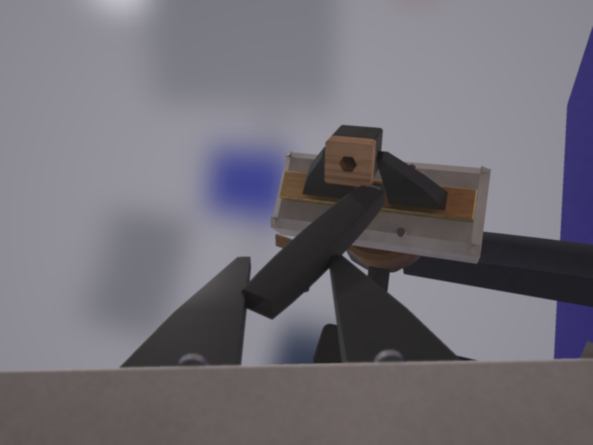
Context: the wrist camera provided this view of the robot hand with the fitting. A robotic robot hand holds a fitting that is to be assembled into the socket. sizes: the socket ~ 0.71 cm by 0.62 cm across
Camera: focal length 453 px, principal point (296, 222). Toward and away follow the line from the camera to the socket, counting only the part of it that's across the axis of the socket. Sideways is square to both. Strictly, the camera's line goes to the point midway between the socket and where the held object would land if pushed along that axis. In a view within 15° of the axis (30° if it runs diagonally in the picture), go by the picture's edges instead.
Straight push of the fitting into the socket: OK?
No. Swing the fitting's rear end 11.3° right and 8.0° closer to the camera, pivoting on its tip. Shift the fitting 14.8 mm left and 2.7 mm closer to the camera. Then push it straight in.
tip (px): (378, 189)
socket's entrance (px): (347, 164)
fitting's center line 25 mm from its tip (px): (348, 217)
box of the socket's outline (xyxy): [339, 156, 356, 172]
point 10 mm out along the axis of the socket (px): (341, 173)
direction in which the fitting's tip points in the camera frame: [0.53, -0.43, 0.73]
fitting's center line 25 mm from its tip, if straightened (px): (365, 217)
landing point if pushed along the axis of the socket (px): (378, 188)
